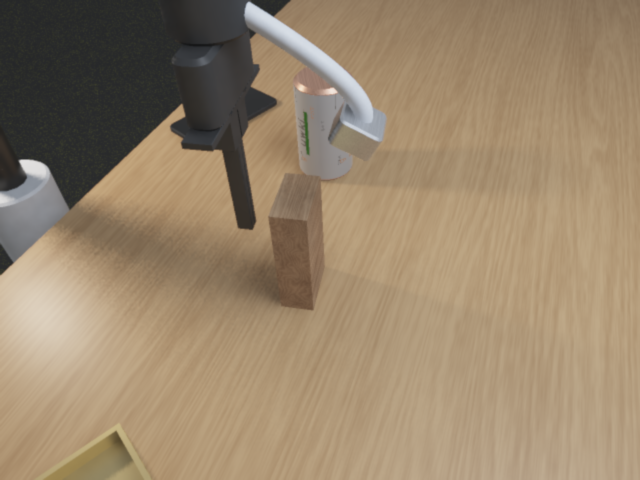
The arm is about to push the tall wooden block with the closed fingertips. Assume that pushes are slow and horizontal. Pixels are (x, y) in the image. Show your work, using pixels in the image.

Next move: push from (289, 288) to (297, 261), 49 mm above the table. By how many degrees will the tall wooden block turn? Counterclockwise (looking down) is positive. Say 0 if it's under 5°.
Center of mass: (299, 244)
The line of the push goes through the center of mass.
That leaves almost no lever to turn it.
Answer: 0
